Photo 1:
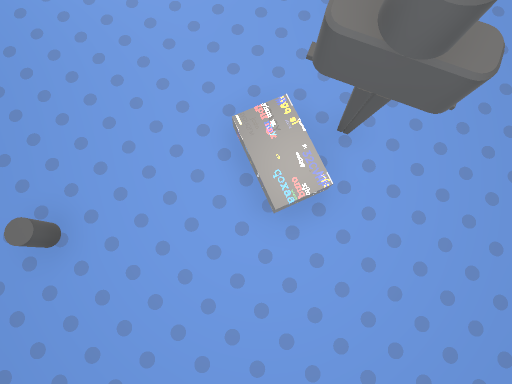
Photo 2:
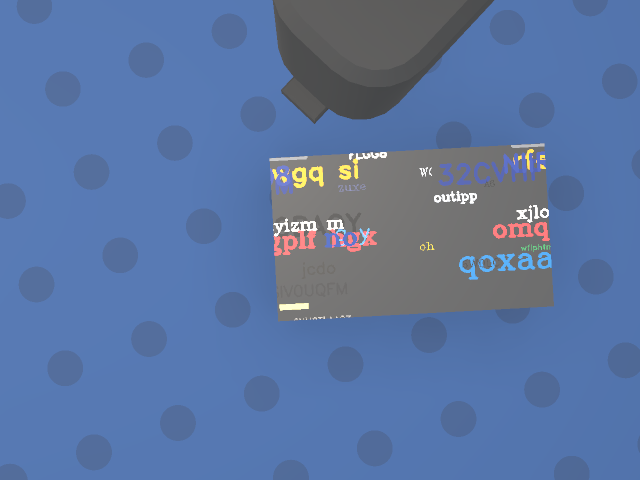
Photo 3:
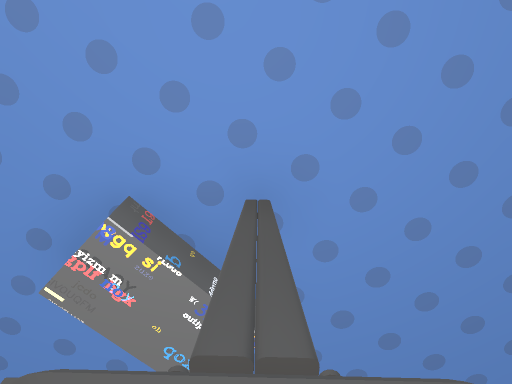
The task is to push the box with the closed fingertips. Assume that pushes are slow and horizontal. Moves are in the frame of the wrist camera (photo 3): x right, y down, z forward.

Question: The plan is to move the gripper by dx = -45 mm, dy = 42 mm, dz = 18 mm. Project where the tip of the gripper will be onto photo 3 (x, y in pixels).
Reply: (184, 277)

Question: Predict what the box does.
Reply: It slides along with almost no turn.
